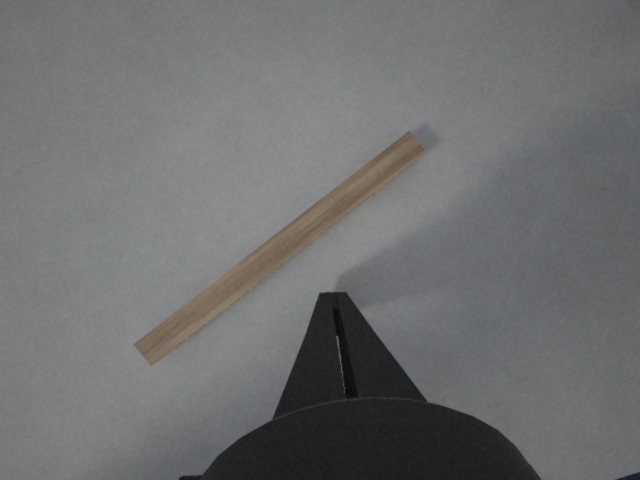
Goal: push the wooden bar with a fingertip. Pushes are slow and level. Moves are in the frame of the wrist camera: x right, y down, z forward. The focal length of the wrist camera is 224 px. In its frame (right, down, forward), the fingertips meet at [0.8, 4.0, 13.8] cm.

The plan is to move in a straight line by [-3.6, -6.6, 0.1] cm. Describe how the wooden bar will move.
It slides, and turns counterclockwise by about 20° (seen from above).

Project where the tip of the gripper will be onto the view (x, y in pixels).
[273, 197]

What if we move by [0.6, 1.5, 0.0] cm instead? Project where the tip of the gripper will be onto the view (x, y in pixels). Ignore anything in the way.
[342, 329]

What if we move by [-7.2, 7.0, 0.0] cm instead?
[215, 419]

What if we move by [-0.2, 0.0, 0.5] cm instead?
[329, 302]

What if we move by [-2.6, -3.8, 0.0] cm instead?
[290, 242]
